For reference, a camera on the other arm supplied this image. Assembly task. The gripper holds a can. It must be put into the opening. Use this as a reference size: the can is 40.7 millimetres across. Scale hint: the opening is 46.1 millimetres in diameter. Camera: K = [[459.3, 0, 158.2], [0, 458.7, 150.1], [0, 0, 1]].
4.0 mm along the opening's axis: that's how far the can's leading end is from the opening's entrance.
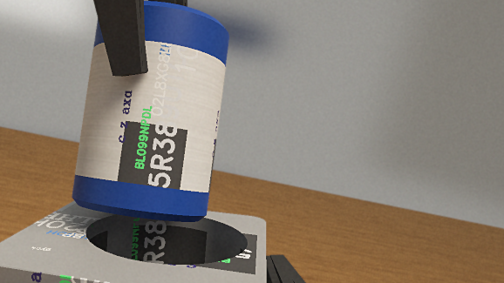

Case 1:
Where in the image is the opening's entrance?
(166, 233)
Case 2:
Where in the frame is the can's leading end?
(138, 211)
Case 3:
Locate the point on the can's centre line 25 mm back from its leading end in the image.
(149, 130)
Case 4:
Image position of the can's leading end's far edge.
(139, 207)
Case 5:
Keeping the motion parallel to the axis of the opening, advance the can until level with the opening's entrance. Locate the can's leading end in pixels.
(137, 224)
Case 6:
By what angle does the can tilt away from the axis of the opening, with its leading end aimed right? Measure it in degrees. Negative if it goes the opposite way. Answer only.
-4
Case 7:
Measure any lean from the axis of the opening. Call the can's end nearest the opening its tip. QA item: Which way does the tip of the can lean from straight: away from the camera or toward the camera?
The tip leans 11° toward the camera.
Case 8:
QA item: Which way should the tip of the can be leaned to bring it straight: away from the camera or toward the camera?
The tip should be leaned 11° away from the camera.
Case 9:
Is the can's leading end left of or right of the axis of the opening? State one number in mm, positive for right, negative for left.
-8.6
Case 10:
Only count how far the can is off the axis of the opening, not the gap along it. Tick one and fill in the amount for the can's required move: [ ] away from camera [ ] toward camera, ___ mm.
Toward camera, 7.1 mm
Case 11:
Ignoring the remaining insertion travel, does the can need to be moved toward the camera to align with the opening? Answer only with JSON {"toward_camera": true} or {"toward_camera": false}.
{"toward_camera": true}
